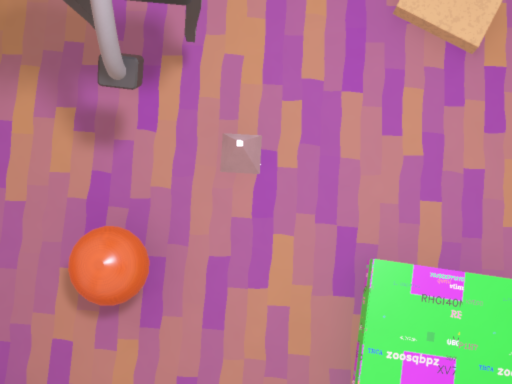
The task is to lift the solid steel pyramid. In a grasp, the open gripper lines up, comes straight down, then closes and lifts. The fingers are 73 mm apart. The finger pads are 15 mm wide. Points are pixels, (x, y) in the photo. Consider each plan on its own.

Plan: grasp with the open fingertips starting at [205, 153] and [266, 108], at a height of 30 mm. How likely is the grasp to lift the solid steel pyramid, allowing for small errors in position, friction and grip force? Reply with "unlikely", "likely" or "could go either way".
unlikely

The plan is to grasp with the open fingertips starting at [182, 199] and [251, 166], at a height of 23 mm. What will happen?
A finger hits the solid steel pyramid on the way in.

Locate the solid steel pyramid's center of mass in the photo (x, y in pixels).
[240, 150]

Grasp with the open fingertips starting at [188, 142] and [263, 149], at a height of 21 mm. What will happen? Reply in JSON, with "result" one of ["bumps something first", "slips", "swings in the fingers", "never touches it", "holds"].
{"result": "holds"}

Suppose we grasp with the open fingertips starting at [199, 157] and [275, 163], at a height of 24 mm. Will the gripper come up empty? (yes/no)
no

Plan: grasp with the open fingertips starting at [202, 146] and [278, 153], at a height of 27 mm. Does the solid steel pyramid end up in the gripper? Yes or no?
Yes
